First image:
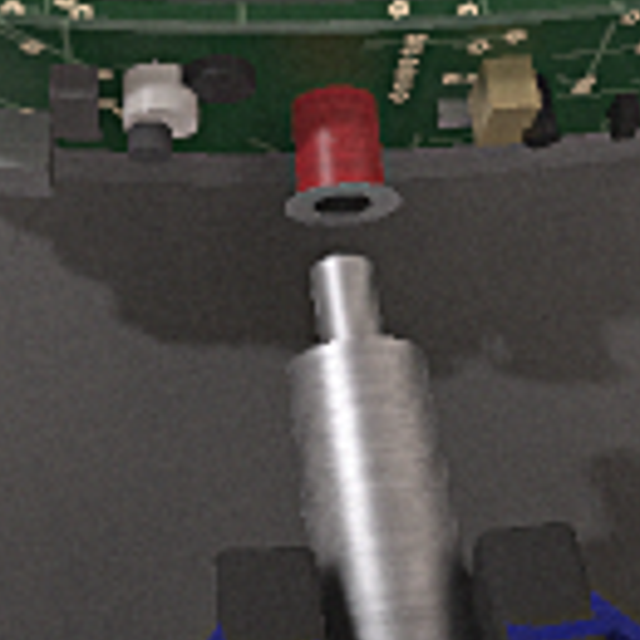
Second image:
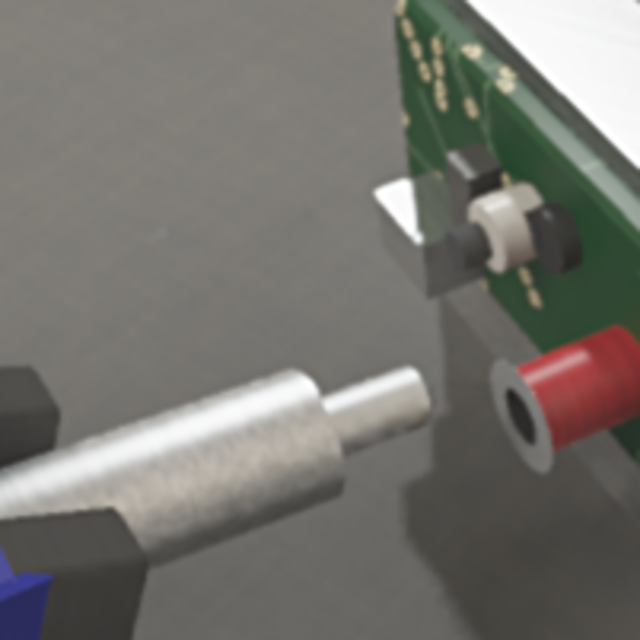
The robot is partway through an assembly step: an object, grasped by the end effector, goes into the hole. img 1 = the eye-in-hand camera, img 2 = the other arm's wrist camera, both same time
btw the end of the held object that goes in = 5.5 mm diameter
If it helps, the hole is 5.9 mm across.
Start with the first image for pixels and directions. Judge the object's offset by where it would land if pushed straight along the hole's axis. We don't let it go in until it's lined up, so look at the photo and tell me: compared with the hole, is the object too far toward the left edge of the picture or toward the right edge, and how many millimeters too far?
Toward the left edge, 1 mm
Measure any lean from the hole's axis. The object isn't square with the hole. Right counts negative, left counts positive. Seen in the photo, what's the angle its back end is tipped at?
-2.8°
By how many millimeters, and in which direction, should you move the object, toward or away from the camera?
7 mm away from the camera
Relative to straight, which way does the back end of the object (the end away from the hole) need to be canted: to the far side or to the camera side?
Far side
